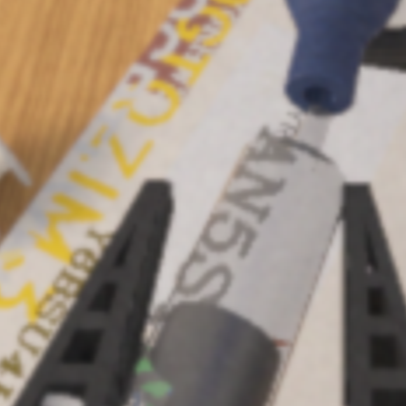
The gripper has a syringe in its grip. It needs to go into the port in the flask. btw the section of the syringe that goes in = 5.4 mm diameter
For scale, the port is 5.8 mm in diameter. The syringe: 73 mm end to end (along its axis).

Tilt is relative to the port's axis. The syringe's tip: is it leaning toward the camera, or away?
away

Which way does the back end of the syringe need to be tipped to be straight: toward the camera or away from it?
The back end needs to be tipped away from the camera.

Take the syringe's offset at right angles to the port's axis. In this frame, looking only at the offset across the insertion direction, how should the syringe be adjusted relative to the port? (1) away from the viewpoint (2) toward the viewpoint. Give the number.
2

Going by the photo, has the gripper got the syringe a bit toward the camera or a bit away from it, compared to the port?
A bit away from the camera, 4.2 mm.

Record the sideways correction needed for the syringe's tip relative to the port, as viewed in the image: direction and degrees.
Left, 10°

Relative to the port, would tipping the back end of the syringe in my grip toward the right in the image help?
Yes
